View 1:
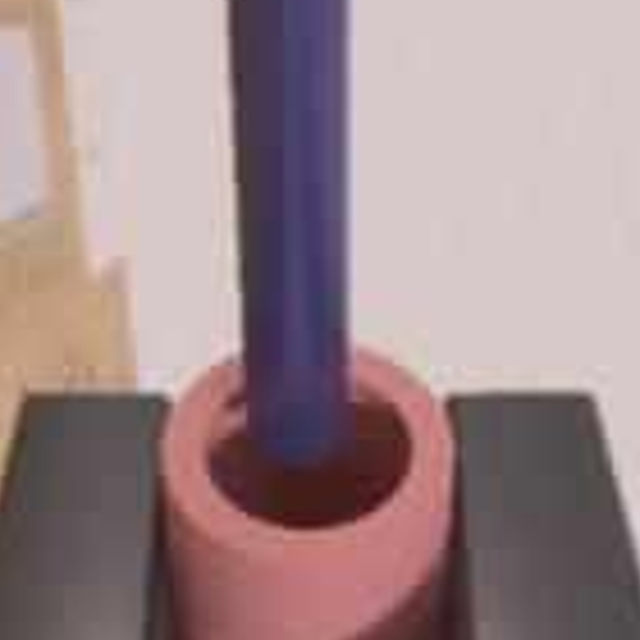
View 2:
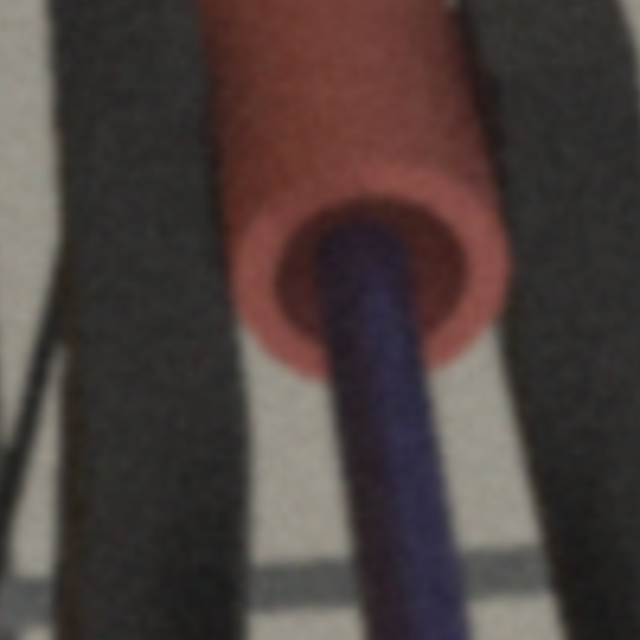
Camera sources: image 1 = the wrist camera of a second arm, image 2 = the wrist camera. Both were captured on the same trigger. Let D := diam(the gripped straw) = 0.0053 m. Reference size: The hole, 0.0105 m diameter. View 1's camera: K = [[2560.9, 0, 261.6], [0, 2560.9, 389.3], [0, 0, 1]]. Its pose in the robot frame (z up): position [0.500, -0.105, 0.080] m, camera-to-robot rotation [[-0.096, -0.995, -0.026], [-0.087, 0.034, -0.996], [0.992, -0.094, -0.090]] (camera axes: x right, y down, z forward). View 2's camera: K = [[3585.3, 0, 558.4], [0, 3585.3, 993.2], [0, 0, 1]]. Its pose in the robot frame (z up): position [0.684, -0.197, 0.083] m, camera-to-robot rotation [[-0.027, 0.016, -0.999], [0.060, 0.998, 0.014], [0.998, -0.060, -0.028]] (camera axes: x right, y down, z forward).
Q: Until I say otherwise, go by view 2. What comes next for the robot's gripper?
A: It's lined up and straight, so guide it straight in.
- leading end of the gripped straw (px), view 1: [297, 425]
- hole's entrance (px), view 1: [308, 447]
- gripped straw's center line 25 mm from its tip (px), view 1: [289, 52]
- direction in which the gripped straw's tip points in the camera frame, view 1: [0.02, 0.65, 0.76]
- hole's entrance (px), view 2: [371, 278]
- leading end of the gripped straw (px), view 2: [359, 261]
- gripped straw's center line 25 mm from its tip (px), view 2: [408, 575]
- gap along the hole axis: 0.2 mm
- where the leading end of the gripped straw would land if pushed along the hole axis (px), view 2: [359, 259]
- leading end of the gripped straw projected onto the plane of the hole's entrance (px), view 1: [297, 427]
